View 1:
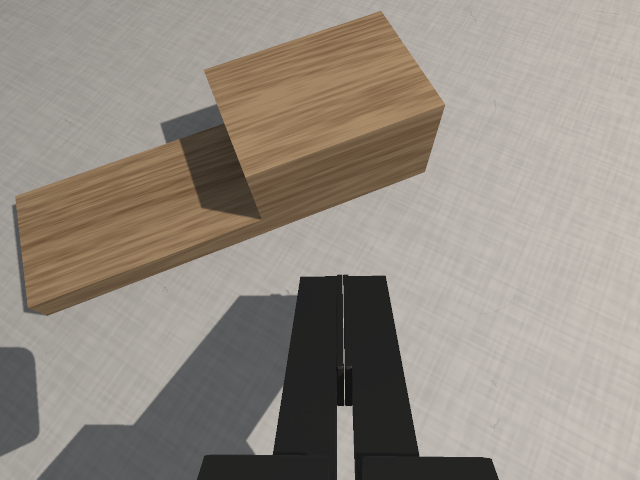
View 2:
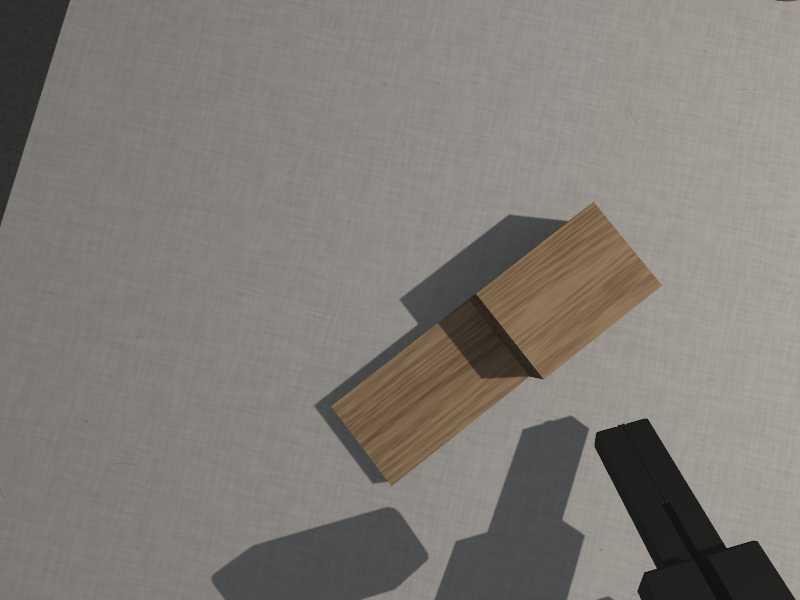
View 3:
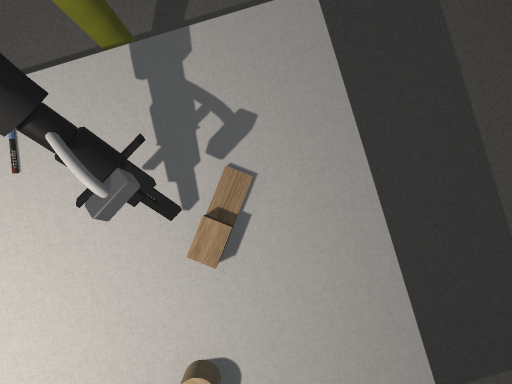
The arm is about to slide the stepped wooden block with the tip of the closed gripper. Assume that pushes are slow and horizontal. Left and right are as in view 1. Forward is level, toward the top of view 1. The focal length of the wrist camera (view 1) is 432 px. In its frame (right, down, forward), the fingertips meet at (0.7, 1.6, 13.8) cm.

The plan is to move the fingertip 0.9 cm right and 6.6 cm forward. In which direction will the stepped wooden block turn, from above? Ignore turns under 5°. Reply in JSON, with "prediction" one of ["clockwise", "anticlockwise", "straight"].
{"prediction": "anticlockwise"}

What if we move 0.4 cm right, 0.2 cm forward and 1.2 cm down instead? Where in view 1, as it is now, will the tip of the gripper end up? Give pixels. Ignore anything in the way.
(354, 295)

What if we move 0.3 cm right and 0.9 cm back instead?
(354, 319)

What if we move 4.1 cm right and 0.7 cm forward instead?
(469, 268)

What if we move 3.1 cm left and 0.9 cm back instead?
(244, 319)
